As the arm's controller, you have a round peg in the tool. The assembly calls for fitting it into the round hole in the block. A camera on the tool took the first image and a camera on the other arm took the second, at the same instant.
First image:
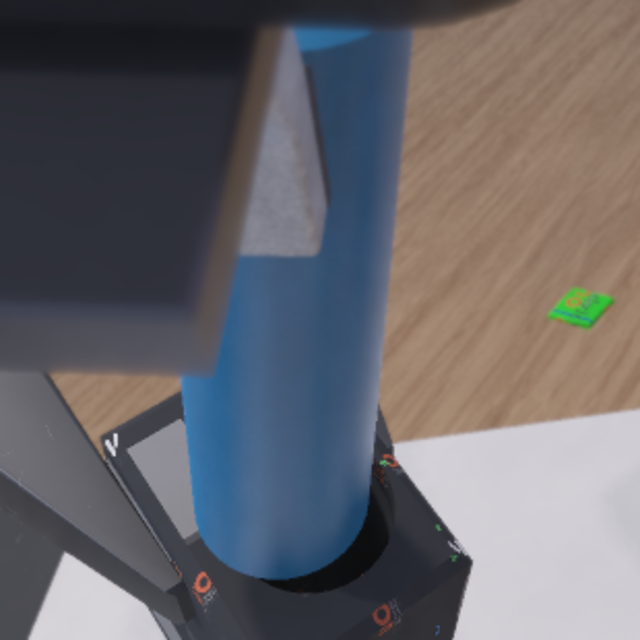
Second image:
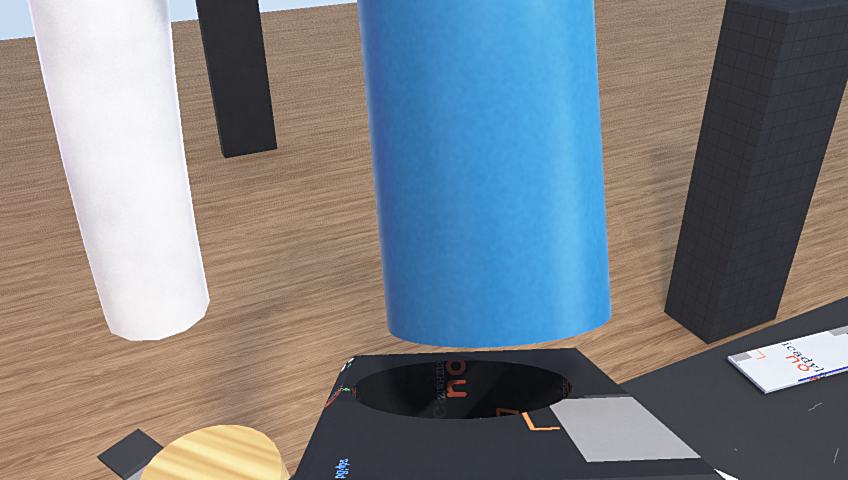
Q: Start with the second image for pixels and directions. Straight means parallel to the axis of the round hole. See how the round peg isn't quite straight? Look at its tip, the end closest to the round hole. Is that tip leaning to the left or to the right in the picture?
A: Right

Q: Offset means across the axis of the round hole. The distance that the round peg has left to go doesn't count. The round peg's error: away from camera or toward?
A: Toward the camera.

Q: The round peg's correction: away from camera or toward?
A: Away from the camera.

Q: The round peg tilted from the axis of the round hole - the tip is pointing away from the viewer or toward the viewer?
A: away

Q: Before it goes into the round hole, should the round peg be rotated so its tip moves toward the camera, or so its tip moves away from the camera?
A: It should be rotated so its tip moves toward the camera.
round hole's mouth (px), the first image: [312, 510]
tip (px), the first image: [282, 497]
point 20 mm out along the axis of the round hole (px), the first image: [312, 459]
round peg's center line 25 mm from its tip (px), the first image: [282, 415]
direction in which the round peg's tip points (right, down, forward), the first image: [-0.13, 0.70, 0.70]
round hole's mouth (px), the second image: [460, 385]
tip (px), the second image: [497, 317]
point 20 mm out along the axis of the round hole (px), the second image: [456, 234]
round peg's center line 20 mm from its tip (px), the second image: [485, 162]
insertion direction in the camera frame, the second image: [0.03, 1.00, 0.05]
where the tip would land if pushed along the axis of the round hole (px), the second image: [499, 386]
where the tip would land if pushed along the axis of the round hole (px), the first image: [283, 519]
